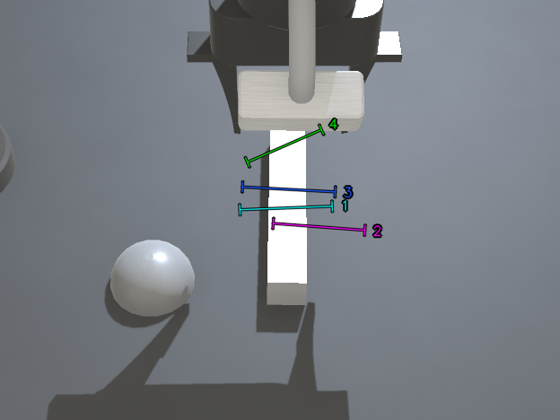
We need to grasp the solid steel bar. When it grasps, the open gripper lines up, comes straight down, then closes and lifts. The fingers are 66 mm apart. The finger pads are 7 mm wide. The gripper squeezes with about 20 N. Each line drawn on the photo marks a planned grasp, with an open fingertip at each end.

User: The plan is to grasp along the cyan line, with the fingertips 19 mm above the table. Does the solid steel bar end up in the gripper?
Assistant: Yes.
